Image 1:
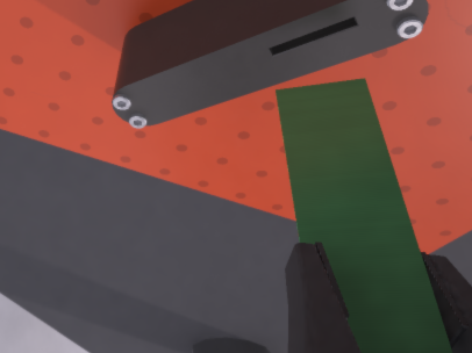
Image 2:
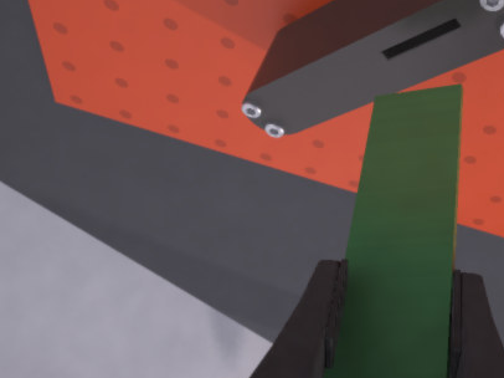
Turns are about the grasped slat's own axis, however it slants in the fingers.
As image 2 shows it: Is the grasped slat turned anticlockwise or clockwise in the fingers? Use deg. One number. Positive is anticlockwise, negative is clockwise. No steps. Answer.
20
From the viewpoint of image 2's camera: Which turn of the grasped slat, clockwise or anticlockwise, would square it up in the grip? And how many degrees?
clockwise, 20°
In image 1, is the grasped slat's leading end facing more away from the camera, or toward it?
away
